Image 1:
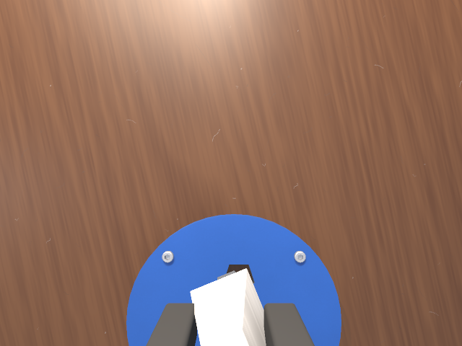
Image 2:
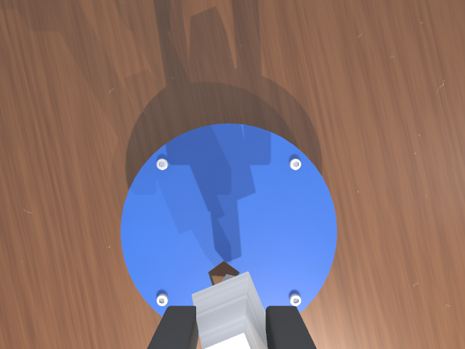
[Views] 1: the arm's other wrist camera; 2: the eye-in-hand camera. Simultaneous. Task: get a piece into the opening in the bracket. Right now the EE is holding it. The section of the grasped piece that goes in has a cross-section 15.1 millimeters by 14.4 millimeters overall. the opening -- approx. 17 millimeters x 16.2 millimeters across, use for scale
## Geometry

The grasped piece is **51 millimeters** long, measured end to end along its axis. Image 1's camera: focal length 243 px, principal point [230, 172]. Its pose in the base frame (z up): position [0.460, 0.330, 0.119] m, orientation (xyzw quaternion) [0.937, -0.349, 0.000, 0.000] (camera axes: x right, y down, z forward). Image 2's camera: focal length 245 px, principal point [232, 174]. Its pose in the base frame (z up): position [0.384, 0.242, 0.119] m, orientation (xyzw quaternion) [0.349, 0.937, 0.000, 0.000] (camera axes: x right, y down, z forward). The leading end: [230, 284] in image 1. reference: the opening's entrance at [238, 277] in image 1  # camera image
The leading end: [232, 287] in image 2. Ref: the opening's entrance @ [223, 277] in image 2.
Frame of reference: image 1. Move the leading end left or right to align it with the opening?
right
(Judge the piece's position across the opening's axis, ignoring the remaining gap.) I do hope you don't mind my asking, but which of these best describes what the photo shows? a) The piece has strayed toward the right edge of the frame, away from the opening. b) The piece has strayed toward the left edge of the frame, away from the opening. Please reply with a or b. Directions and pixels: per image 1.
b
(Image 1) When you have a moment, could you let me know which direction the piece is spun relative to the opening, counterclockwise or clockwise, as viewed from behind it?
Counterclockwise
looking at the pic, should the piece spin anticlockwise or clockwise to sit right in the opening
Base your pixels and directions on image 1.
clockwise
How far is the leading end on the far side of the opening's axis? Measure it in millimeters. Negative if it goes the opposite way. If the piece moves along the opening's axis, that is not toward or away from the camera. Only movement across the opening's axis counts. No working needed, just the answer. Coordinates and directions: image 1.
-1.1
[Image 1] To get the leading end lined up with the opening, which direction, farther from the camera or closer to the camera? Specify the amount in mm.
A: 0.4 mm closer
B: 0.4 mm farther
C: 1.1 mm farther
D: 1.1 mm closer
C
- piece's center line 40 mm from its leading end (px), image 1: [230, 336]
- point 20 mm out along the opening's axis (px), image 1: [240, 295]
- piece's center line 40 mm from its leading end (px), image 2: [231, 340]
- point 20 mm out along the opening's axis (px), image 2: [222, 294]
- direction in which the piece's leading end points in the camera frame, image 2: [0.00, 0.00, 1.00]
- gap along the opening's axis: 10.5 mm
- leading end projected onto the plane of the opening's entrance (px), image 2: [232, 278]
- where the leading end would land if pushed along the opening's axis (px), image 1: [230, 276]
